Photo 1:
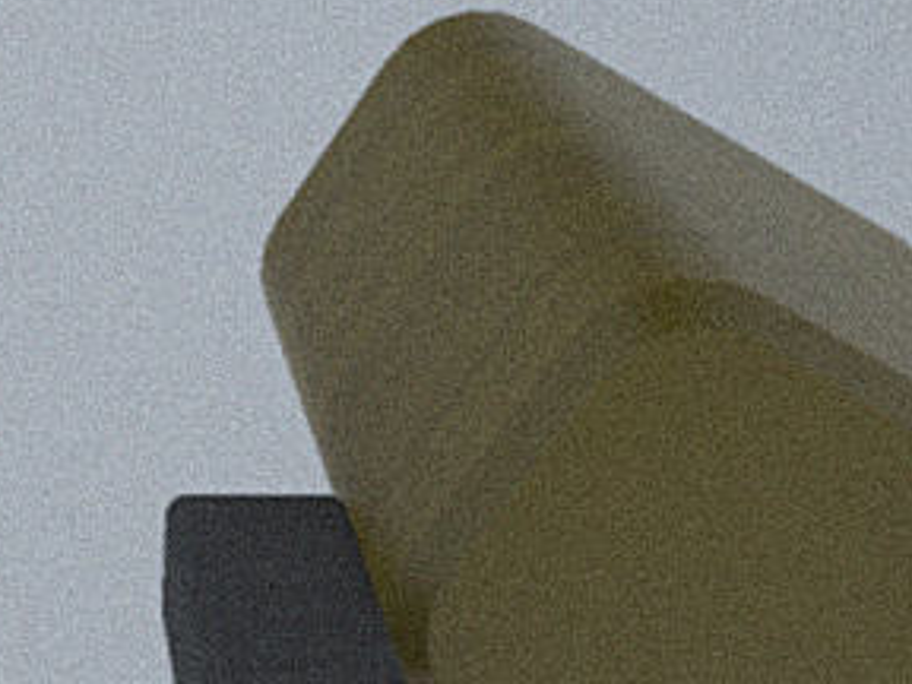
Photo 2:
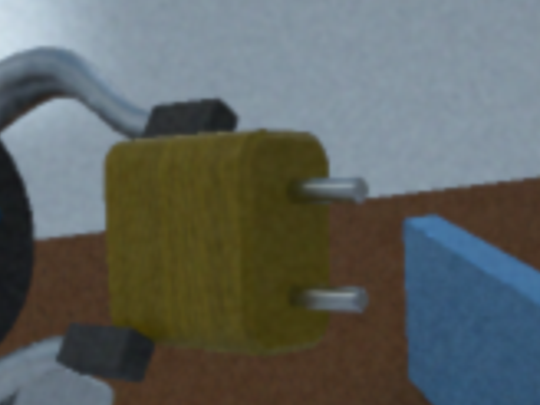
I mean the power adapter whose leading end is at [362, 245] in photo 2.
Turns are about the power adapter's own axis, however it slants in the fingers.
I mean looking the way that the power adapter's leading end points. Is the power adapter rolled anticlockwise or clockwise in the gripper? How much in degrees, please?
30.6 deg clockwise
